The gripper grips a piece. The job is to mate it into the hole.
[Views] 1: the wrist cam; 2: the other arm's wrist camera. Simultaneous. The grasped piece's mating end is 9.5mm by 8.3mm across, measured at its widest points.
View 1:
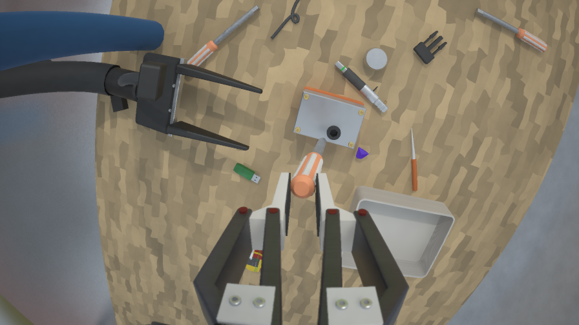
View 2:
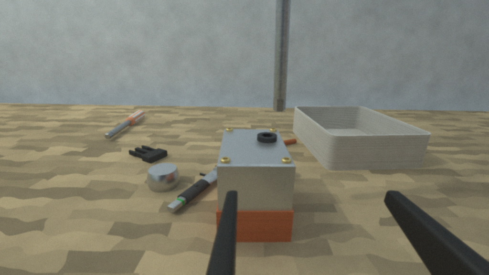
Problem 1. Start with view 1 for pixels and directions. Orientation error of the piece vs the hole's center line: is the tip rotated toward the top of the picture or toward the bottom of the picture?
down
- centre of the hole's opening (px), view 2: (267, 135)
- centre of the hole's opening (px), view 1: (333, 133)
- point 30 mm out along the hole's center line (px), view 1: (334, 139)
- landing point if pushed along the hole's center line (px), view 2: (277, 140)
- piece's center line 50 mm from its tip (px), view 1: (317, 151)

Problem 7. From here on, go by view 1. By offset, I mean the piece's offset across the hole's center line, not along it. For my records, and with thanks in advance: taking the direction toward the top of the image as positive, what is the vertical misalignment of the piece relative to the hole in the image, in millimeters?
-3.9 mm
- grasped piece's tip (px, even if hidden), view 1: (322, 141)

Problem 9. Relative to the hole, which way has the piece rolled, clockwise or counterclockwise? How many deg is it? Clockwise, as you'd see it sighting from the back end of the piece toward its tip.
Hard to tell from this view: probably between 7° clockwise and 23° counterclockwise. I'd look again from closer, or from another side.
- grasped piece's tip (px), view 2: (279, 110)
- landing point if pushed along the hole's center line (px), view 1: (322, 135)
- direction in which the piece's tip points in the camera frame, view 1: [0.20, -0.27, 0.94]
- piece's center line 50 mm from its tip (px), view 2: (281, 40)
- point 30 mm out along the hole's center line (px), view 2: (268, 100)

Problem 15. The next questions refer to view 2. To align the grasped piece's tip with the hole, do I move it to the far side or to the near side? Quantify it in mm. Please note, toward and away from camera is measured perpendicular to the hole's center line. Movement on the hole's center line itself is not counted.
far side, 10.7 mm
